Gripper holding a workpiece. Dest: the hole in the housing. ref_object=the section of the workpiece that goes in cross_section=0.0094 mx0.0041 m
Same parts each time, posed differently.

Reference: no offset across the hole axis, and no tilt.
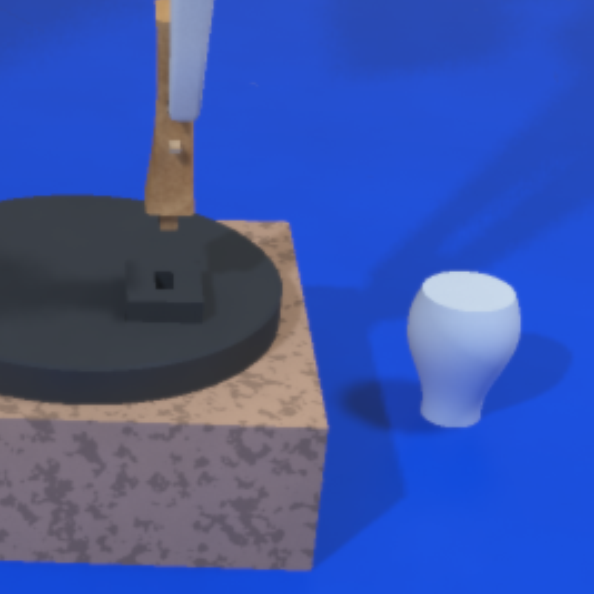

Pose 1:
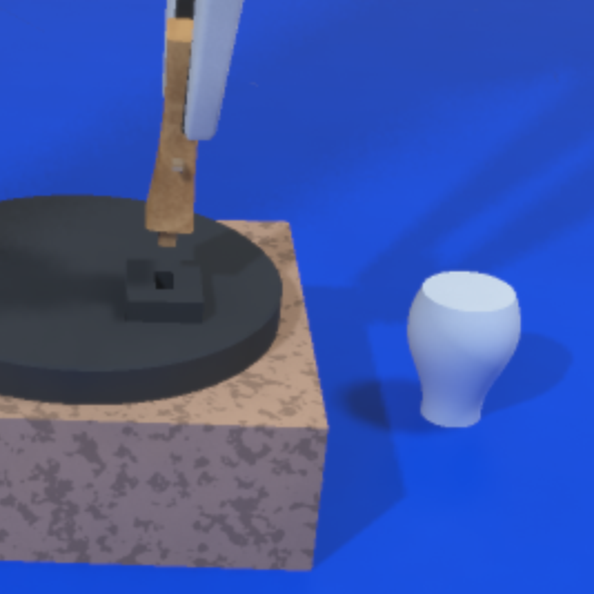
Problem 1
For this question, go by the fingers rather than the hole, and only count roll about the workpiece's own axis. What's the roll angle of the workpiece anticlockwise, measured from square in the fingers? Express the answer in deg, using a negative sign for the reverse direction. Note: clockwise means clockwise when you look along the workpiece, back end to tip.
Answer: -12
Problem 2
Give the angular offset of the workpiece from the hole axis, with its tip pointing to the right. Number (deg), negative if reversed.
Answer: -3
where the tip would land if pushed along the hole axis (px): (164, 273)
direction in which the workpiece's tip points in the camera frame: [-0.06, 0.84, 0.54]

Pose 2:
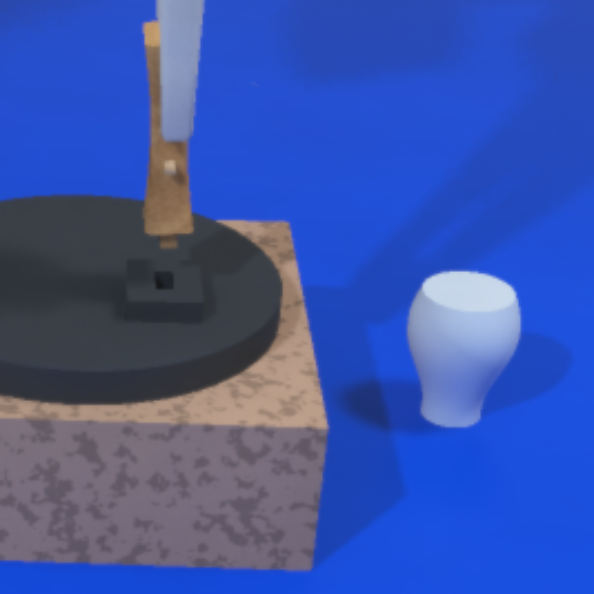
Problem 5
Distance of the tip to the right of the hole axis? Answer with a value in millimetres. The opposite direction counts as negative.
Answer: 0.3
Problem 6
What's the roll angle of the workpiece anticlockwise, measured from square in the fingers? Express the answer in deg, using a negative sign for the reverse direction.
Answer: 0
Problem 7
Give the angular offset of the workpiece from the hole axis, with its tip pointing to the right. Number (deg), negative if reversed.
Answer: 3
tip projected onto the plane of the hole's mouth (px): (165, 272)
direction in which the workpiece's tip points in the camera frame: [0.04, 0.84, 0.55]

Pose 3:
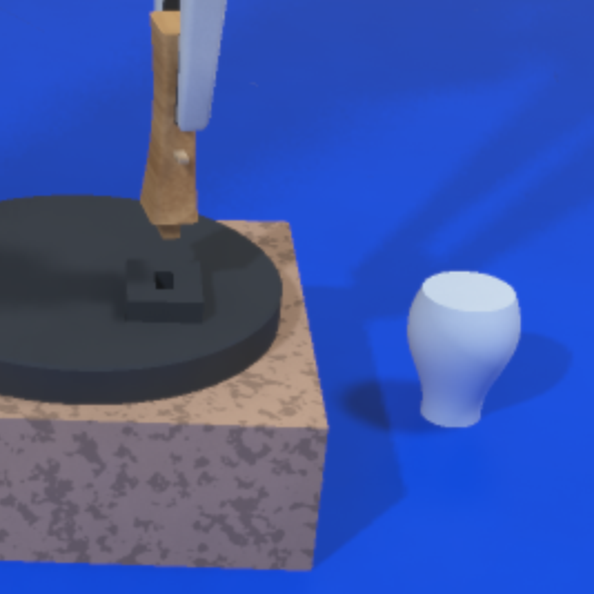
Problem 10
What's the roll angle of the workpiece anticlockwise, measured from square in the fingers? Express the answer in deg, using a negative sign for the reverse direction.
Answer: 0
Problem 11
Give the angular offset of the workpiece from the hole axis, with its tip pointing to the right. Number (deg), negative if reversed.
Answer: 0
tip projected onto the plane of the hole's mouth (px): (164, 272)
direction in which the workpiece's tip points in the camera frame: [-0.01, 0.84, 0.54]

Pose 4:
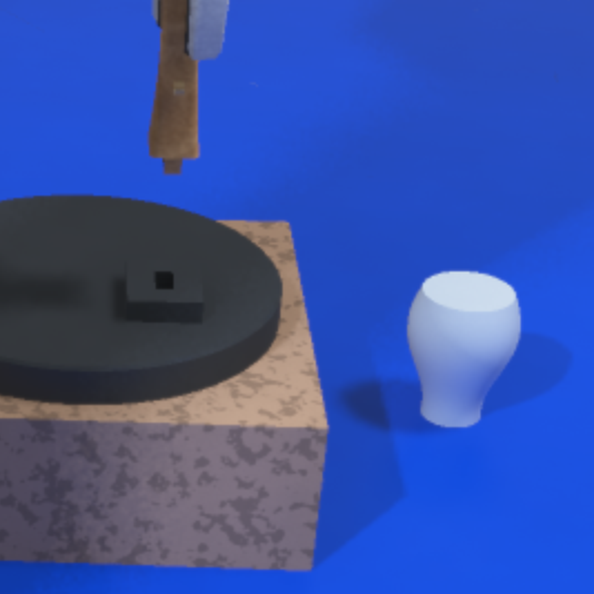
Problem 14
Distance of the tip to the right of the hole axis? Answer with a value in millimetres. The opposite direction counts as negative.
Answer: 0.1
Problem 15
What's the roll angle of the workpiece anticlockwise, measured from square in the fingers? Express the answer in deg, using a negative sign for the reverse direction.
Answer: -18
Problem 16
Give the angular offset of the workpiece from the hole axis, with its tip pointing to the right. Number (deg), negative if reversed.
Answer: 0
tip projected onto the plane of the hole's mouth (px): (164, 280)
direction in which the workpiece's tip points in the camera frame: [-0.01, 0.84, 0.54]

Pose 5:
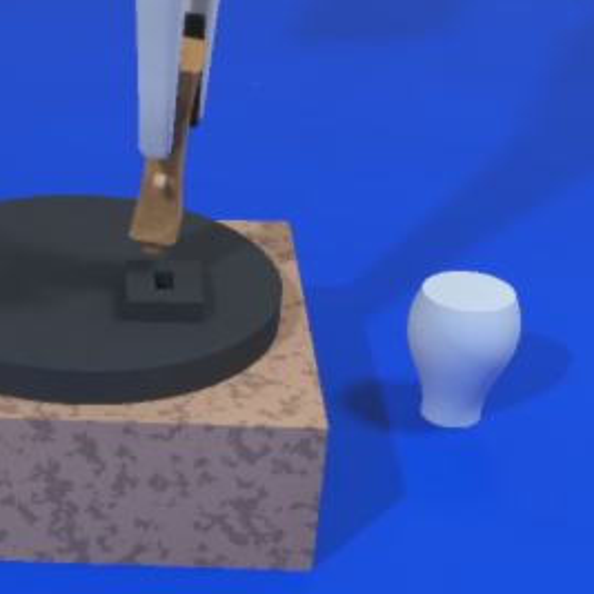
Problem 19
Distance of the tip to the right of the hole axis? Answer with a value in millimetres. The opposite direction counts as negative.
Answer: -3.3
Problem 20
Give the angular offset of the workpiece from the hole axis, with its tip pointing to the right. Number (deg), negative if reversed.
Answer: -4
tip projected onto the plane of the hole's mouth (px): (152, 258)
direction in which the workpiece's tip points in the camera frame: [-0.06, 0.76, 0.65]

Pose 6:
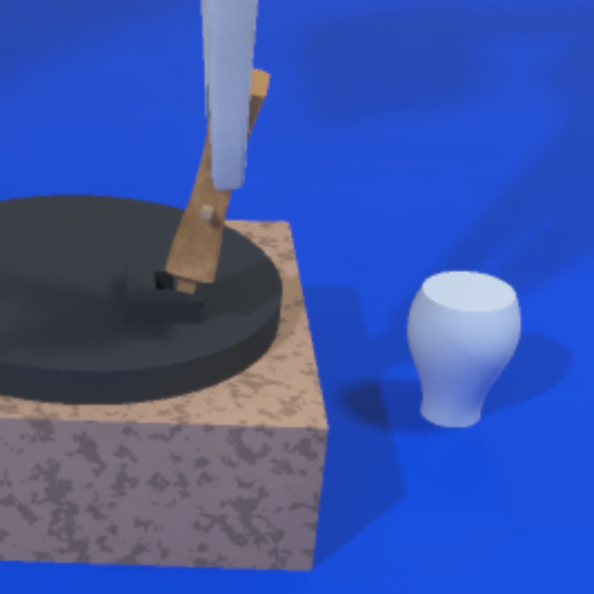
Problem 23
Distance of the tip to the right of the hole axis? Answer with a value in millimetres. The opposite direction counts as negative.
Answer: 5.4
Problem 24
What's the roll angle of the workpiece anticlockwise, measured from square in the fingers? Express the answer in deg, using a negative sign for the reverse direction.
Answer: -8
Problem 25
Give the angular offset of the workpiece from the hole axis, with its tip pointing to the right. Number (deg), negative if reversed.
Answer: -10
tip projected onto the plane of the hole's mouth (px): (185, 305)
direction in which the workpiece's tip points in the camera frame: [-0.18, 0.81, 0.55]
